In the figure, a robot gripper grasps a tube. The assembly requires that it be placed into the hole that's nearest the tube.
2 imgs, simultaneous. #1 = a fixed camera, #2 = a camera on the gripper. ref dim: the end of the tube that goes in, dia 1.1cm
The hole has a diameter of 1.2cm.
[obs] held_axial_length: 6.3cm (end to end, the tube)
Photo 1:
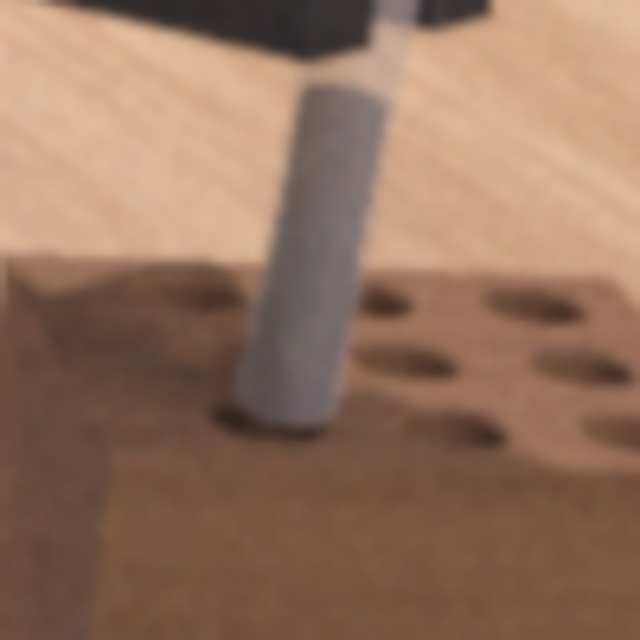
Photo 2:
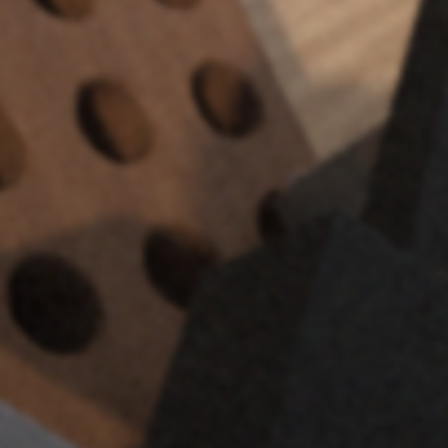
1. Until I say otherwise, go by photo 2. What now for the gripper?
Tilt the tube's tail end 2° toward the bottom of the picture and 3° toward the viewer, pivoting on its tip. Shift the tube 1.1 mm toward the bottom of the picture and 1.6 mm toward the viewer. Then push it straight in.
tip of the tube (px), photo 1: (285, 406)
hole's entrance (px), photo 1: (268, 421)
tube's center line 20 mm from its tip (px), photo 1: (319, 232)
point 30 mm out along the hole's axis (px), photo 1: (303, 153)
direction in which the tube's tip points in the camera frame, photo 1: [-0.19, 0.96, 0.20]
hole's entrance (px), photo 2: (294, 231)
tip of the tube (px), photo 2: (306, 215)
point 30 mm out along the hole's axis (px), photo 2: (437, 148)
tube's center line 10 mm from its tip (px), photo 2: (351, 186)
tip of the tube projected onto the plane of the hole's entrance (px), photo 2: (296, 220)
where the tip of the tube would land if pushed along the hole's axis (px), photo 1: (283, 426)

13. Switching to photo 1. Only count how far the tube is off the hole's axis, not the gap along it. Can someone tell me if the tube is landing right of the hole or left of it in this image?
It's landing right of it.

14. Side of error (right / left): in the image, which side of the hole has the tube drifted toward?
Right

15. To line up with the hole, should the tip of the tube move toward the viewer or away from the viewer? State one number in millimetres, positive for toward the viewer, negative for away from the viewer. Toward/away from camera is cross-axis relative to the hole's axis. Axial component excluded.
-1.1

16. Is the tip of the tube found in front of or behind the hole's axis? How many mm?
in front, 1.1 mm
